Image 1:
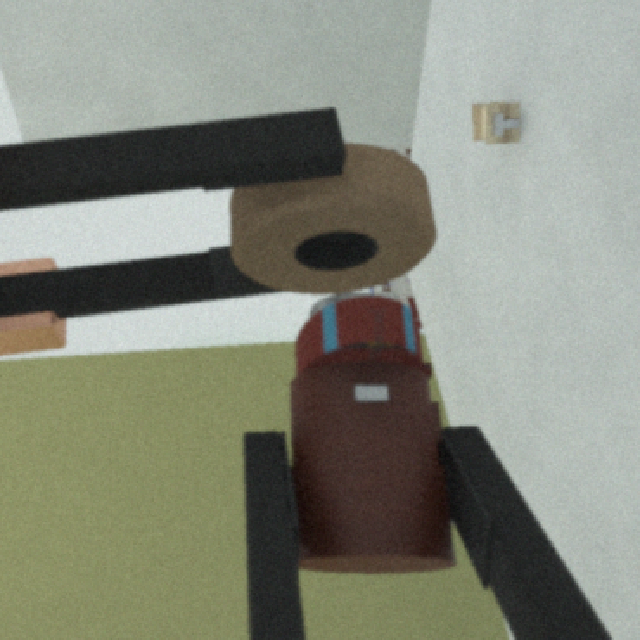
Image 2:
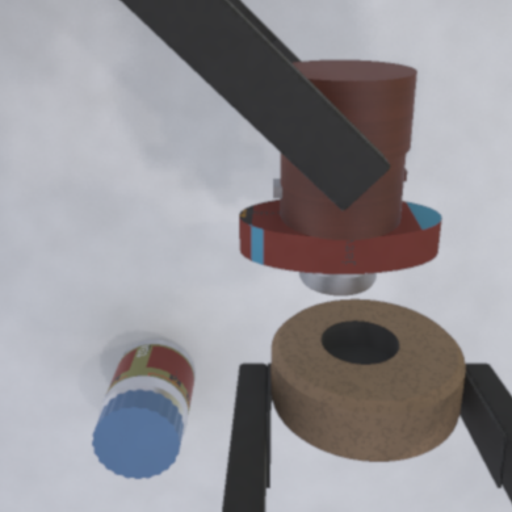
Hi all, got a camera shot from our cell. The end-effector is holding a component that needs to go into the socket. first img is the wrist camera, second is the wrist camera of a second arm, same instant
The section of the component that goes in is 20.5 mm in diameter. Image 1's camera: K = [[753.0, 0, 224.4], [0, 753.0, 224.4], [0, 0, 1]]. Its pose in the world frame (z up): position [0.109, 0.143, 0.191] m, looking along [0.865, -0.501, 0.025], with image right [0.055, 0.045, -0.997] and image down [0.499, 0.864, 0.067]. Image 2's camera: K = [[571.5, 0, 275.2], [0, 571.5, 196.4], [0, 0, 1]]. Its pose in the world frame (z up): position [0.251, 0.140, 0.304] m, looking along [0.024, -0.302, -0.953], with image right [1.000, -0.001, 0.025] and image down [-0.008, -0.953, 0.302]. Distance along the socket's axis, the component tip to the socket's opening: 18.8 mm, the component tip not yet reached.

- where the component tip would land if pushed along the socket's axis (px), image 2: x=334, y=338
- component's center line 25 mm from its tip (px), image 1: x=360, y=416
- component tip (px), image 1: x=352, y=309
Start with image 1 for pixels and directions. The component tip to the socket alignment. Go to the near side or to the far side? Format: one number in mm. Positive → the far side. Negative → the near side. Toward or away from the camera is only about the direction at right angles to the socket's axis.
6
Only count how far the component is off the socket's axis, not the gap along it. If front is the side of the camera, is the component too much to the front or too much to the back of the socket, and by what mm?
Too much to the front, 6 mm.
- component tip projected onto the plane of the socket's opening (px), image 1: x=344, y=238
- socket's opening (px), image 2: x=359, y=341
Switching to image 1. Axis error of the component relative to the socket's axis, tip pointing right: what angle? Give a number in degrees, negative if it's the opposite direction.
2
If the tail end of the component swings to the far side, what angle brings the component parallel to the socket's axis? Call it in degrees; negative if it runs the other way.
0
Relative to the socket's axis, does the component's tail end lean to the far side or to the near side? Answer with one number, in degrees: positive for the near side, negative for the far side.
0
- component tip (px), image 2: x=337, y=276
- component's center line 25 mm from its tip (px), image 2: x=341, y=188
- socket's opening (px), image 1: x=336, y=251
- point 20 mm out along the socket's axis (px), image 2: x=363, y=275
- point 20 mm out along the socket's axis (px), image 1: x=343, y=325
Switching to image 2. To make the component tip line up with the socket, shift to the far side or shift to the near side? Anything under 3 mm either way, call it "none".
none
